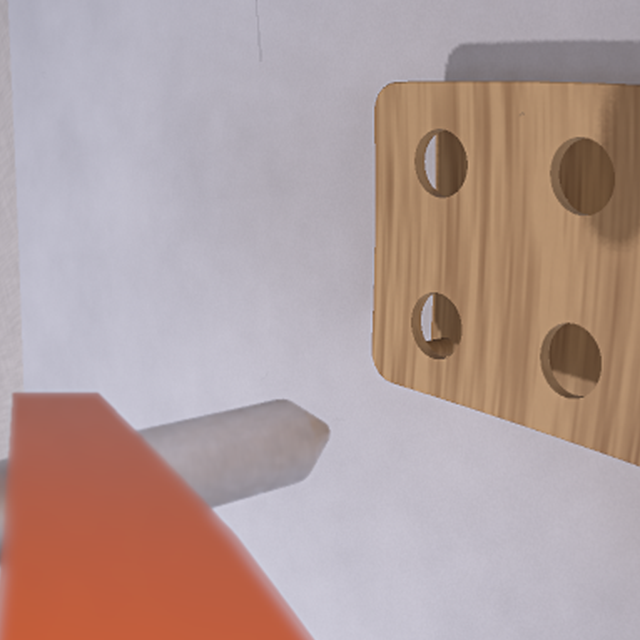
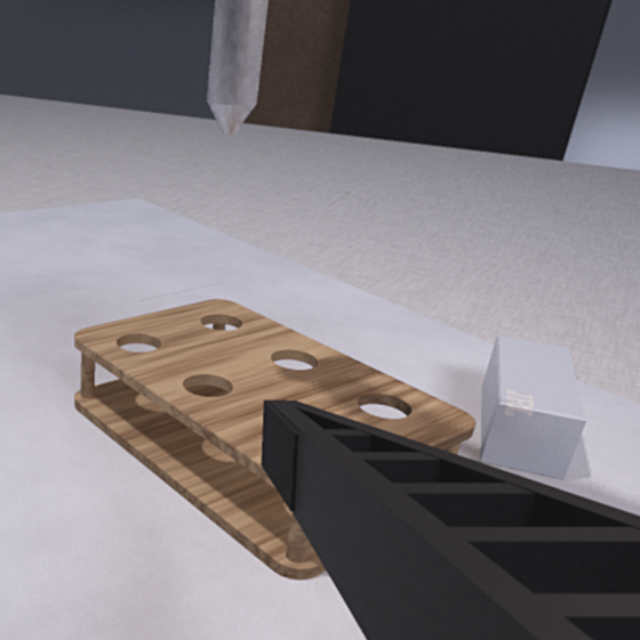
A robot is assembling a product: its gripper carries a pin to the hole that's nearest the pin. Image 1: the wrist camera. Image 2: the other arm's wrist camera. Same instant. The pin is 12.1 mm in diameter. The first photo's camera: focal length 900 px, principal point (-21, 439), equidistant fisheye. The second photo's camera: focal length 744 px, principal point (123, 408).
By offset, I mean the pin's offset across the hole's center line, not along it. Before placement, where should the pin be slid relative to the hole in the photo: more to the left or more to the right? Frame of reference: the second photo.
It should be slid more to the right.
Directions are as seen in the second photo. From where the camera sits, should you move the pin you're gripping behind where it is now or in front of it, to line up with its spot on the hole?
Behind
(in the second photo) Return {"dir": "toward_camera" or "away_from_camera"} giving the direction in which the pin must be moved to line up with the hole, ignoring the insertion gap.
{"dir": "away_from_camera"}
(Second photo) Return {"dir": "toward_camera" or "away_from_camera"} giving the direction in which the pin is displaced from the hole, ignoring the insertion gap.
{"dir": "toward_camera"}
